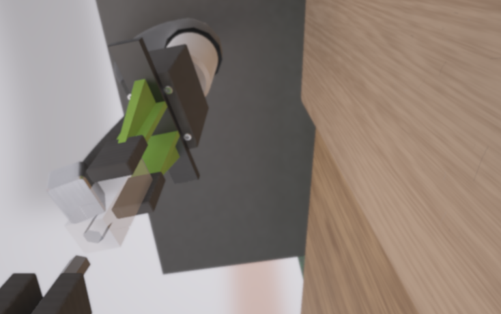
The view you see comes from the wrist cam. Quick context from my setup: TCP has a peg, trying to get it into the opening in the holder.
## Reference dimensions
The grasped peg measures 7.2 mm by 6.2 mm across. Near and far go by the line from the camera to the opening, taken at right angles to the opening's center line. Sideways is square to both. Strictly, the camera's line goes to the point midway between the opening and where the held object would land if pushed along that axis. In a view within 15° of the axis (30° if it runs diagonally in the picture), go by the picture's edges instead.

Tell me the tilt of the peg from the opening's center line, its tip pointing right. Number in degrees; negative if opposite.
4

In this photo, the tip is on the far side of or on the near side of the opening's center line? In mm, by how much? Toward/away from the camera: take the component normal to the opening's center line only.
far side, 4 mm

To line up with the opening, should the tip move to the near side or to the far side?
near side

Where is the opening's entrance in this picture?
(93, 236)

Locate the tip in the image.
(80, 262)

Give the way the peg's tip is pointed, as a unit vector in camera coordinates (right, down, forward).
[-0.07, -0.40, 0.92]

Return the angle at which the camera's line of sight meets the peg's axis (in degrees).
50°

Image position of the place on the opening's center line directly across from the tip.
(82, 255)

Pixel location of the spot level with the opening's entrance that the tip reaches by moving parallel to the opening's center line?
(91, 243)
